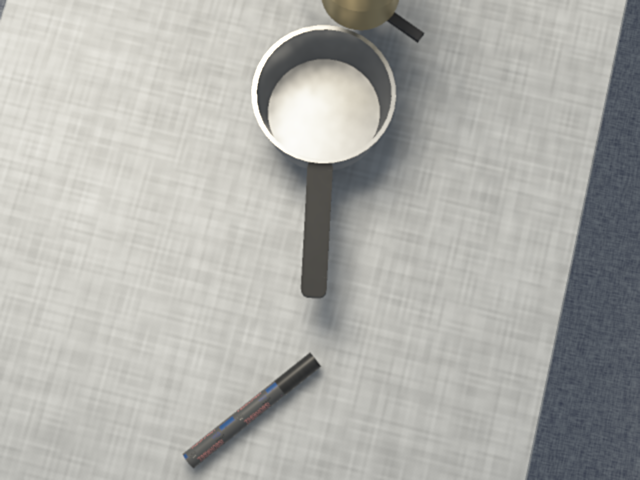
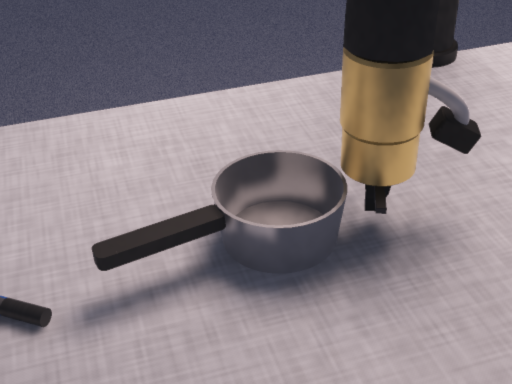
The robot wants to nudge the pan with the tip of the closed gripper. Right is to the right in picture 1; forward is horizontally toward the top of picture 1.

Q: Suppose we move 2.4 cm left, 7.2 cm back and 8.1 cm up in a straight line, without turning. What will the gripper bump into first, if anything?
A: The pan
